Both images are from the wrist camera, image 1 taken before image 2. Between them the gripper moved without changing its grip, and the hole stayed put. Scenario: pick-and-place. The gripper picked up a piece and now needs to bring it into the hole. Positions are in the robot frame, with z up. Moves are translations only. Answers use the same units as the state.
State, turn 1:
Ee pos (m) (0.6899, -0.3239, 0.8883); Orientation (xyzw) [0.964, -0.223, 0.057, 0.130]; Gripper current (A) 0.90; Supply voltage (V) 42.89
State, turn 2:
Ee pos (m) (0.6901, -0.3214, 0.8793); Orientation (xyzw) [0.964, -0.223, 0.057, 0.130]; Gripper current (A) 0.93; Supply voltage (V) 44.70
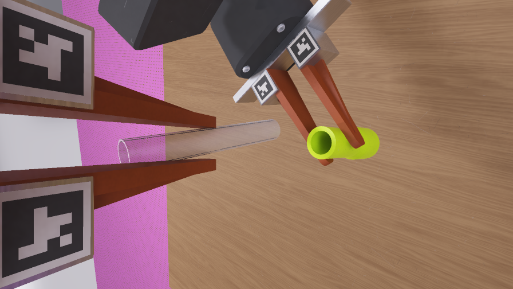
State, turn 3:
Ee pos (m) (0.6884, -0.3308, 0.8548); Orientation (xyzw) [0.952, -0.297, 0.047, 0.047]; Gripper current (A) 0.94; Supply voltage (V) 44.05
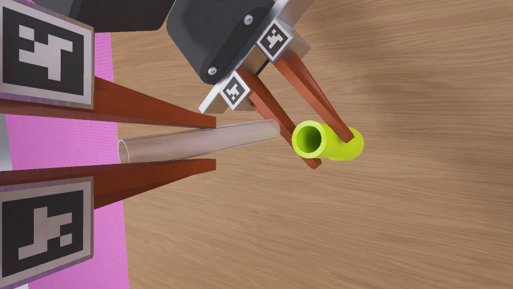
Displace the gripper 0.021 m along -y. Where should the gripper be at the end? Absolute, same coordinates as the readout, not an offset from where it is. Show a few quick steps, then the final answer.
Now at (0.6884, -0.3308, 0.8548)
Move by (0.0000, -0.0210, 0.0000)
x: 0.6884 + 0.0000 = 0.6884
y: -0.3308 - 0.0210 = -0.3518
z: 0.8548 + 0.0000 = 0.8548
=> (0.6884, -0.3518, 0.8548)
